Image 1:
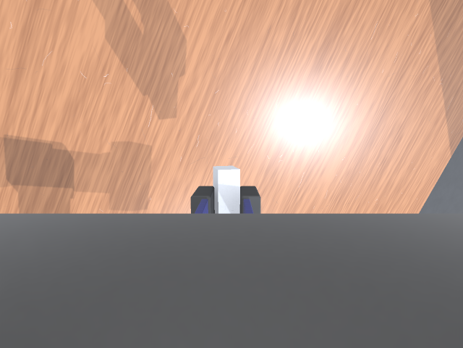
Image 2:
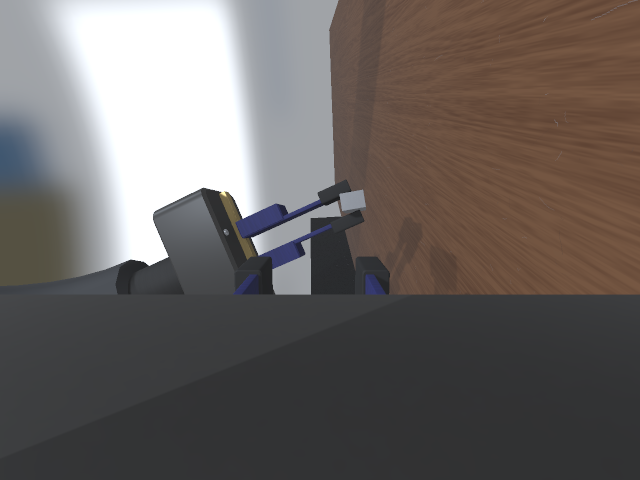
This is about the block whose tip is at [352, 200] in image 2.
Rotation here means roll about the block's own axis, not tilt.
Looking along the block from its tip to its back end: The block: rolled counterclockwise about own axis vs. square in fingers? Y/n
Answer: no
